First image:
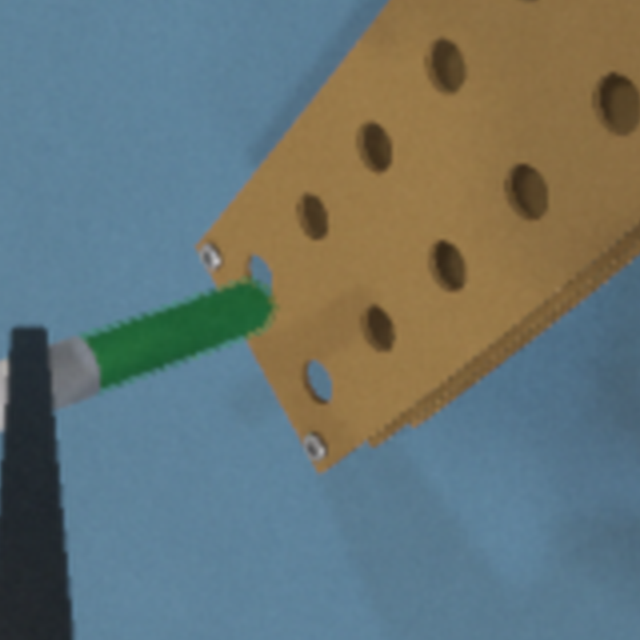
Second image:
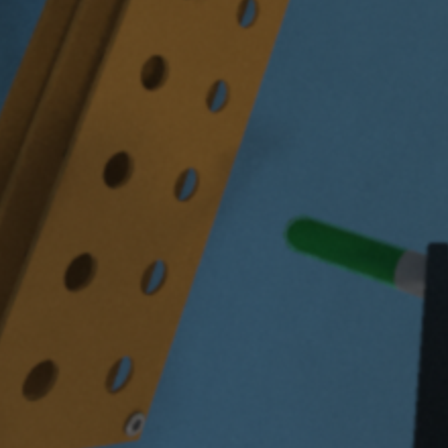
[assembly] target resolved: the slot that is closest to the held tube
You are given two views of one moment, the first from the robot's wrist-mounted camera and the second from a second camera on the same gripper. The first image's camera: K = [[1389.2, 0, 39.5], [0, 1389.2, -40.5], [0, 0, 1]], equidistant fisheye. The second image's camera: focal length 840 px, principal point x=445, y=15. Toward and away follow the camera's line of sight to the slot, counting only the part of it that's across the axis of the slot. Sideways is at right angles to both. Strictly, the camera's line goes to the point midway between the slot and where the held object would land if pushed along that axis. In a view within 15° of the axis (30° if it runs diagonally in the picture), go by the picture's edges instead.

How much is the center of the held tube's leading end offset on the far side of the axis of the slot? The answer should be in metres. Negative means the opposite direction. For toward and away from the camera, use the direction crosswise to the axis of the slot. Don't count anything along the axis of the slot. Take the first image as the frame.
-0.0003
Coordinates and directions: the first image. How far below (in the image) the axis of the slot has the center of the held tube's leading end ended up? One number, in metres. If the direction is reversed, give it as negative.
0.0006
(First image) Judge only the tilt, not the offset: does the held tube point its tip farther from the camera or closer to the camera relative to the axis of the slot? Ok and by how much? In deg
0 degrees
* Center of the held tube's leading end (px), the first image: x=270, y=298
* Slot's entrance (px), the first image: x=526, y=192
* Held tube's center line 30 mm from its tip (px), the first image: x=100, y=360
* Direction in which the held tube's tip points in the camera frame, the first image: [0.86, -0.16, 0.48]
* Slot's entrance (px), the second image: x=119, y=170
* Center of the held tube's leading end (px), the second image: x=287, y=229
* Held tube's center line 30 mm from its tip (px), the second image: x=394, y=265
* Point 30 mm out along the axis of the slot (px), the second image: x=200, y=198
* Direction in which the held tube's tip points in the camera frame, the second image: [-0.87, -0.15, 0.46]
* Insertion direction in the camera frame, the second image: [-0.87, -0.15, 0.46]
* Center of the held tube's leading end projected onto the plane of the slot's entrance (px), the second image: x=117, y=170
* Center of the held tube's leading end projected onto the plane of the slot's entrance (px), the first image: x=528, y=195
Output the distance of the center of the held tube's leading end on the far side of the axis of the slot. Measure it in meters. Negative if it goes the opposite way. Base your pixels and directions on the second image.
-0.0006
